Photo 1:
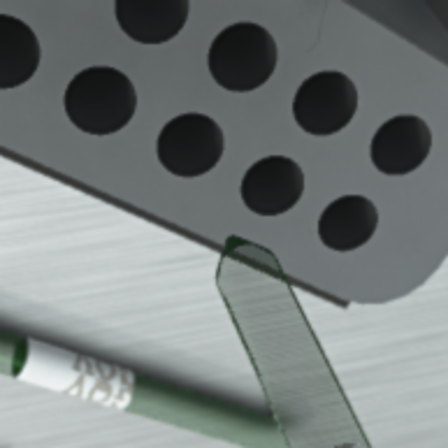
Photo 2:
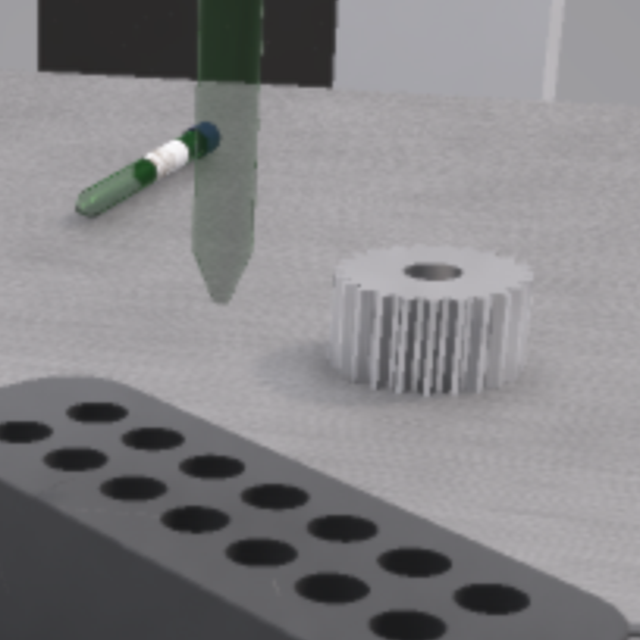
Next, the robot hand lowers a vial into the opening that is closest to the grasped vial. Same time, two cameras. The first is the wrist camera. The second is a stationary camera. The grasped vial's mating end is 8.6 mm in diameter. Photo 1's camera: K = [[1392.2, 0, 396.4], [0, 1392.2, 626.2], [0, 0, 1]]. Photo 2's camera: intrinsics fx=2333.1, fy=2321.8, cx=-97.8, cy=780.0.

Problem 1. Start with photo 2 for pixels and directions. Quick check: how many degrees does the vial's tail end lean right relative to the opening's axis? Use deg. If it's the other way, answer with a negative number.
0
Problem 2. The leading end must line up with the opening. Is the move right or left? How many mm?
Left, 0.4 mm
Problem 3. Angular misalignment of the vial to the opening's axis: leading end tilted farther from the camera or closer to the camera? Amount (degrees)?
0°
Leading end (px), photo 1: [232, 242]
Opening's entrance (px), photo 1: [190, 145]
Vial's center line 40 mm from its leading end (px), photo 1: [321, 429]
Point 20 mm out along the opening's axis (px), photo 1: [225, 218]
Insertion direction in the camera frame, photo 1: [-0.32, -0.71, 0.63]
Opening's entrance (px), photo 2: [211, 466]
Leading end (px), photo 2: [220, 302]
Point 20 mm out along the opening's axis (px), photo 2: [216, 337]
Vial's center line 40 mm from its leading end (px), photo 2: [230, 16]
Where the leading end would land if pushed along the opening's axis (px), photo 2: [214, 466]
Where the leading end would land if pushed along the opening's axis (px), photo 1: [188, 148]
